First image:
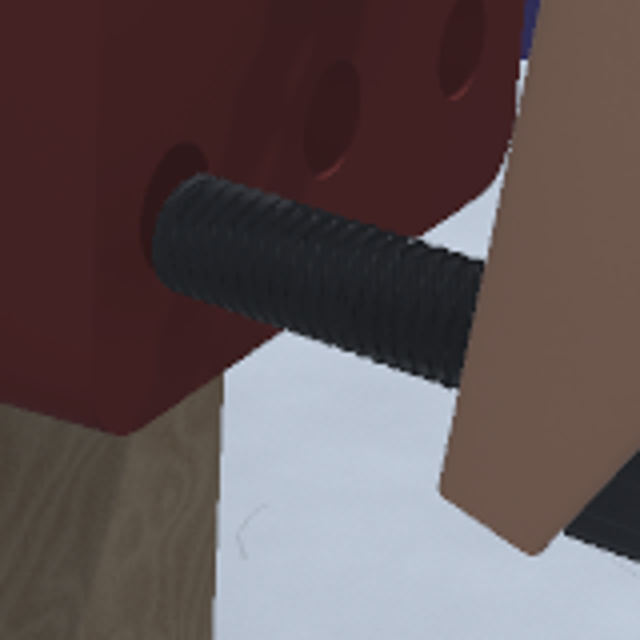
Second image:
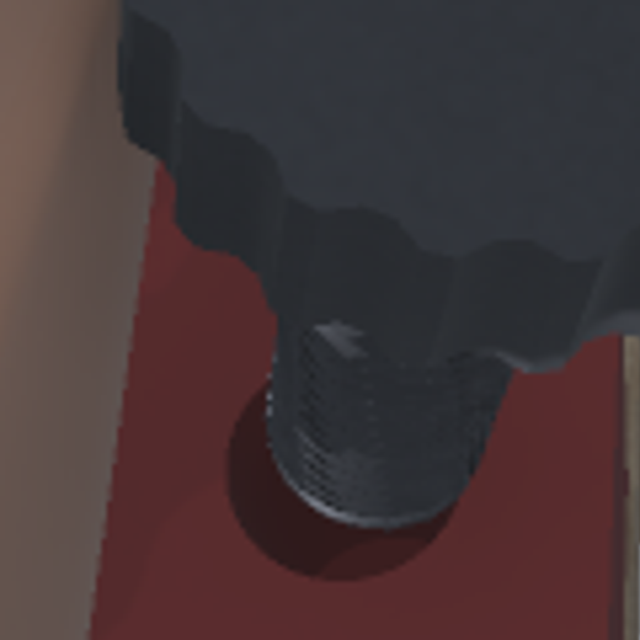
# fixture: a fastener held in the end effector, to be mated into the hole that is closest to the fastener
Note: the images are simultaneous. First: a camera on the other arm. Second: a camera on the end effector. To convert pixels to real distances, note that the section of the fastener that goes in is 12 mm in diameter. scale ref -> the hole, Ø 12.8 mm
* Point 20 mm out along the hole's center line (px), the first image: [361, 252]
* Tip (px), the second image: [376, 423]

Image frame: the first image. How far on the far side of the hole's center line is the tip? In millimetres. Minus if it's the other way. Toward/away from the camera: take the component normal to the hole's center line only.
-1.1
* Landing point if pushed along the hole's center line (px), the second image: [380, 440]
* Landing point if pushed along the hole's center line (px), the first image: [165, 225]
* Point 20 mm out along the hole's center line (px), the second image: [307, 328]
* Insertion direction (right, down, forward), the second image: [0.02, 0.45, 0.89]
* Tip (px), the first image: [189, 231]
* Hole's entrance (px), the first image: [175, 207]
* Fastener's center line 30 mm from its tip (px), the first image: [449, 318]
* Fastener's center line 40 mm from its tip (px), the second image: [456, 109]
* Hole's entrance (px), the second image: [345, 464]

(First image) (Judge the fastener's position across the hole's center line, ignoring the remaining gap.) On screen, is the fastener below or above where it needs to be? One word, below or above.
below

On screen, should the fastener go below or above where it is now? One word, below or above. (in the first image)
above

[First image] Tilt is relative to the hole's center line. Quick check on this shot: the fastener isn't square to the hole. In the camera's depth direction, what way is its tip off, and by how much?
Away from the camera, 9°

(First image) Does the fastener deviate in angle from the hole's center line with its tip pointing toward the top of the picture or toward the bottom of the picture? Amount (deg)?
Up, 4°

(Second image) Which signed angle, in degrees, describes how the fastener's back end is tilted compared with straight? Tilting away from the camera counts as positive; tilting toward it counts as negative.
-3°

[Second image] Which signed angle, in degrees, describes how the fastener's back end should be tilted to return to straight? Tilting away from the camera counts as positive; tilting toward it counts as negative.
+3°

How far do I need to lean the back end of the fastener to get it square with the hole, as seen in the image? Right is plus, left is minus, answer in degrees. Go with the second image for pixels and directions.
-9°

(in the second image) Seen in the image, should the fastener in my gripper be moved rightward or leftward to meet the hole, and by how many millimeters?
Leftward, 2.1 mm
